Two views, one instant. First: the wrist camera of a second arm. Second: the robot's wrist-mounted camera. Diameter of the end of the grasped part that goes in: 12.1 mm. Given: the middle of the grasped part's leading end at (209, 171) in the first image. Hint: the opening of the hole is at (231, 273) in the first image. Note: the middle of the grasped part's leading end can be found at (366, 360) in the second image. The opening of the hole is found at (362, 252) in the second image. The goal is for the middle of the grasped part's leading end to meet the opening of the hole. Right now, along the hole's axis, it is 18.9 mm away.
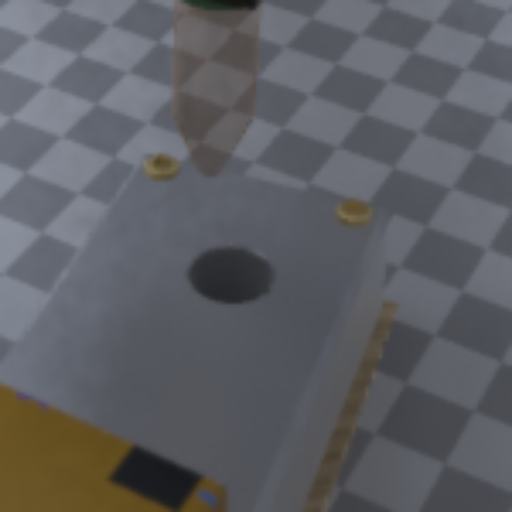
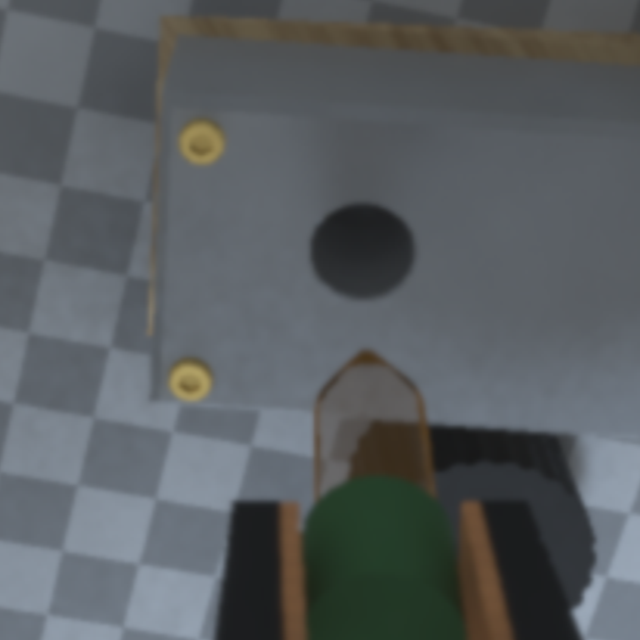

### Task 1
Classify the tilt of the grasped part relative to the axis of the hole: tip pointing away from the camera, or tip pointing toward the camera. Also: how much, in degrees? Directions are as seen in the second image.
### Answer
away, 1 degree

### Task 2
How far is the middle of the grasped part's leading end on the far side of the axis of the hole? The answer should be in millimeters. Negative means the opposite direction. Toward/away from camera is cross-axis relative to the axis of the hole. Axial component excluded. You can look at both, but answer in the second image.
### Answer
4.1

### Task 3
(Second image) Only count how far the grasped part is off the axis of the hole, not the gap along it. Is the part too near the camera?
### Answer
No
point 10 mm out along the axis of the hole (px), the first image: (234, 222)
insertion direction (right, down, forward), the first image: [-0.05, 0.85, 0.52]
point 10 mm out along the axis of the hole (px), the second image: (364, 291)
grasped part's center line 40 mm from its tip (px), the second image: (380, 594)
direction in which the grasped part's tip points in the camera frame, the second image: [0.04, -0.28, 0.96]
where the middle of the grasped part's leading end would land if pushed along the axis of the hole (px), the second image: (363, 281)
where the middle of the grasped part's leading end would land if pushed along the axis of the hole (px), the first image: (205, 268)
